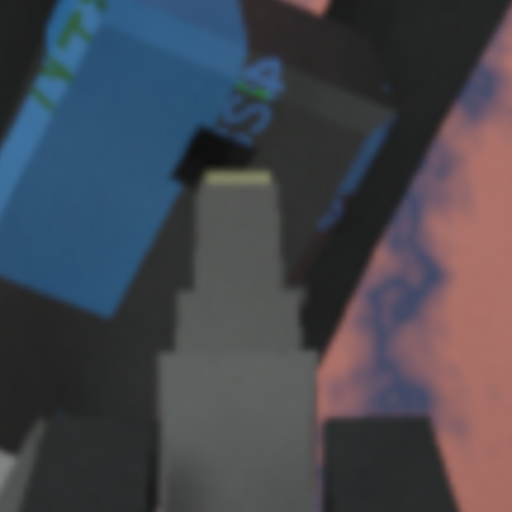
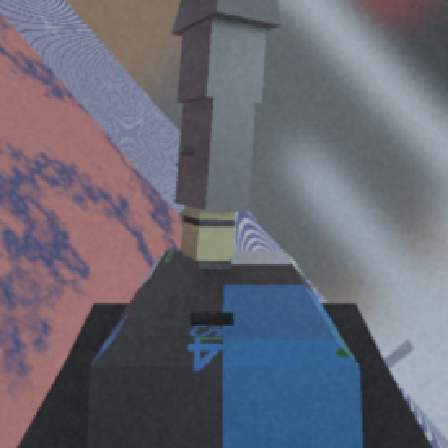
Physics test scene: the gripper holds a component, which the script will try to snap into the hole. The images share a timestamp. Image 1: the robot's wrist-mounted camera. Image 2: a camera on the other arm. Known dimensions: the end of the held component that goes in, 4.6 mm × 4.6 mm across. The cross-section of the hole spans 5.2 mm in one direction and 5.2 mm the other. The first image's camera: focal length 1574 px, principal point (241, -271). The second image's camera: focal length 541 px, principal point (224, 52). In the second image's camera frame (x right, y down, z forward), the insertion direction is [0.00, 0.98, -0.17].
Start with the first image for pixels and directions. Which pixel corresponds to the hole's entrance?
(213, 163)
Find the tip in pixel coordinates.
(237, 198)
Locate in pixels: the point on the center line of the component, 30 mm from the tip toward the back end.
(238, 493)
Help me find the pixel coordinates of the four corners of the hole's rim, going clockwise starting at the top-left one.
(198, 123), (258, 148), (228, 203), (168, 179)
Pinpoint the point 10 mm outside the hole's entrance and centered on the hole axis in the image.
(223, 236)
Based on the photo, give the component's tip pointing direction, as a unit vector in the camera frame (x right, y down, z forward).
[0.00, -0.25, 0.97]
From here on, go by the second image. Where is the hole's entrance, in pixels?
(211, 318)
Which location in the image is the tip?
(206, 257)
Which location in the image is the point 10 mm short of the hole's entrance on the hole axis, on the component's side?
(211, 229)
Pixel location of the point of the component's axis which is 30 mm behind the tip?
(224, 10)
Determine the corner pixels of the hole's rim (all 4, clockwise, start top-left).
(190, 311), (233, 311), (234, 325), (187, 325)
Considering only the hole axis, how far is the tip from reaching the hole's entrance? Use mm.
7.1 mm
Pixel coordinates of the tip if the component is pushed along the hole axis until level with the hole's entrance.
(205, 323)
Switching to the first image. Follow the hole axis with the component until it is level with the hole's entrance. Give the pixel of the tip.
(230, 148)
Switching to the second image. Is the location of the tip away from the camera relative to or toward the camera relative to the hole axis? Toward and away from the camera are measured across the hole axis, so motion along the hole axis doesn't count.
toward
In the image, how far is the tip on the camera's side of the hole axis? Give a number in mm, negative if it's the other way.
1.7
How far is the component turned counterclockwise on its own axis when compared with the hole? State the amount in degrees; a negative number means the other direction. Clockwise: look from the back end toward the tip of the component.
27
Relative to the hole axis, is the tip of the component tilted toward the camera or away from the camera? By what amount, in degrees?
toward, 2 deg
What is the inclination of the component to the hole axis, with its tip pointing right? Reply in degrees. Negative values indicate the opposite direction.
-4
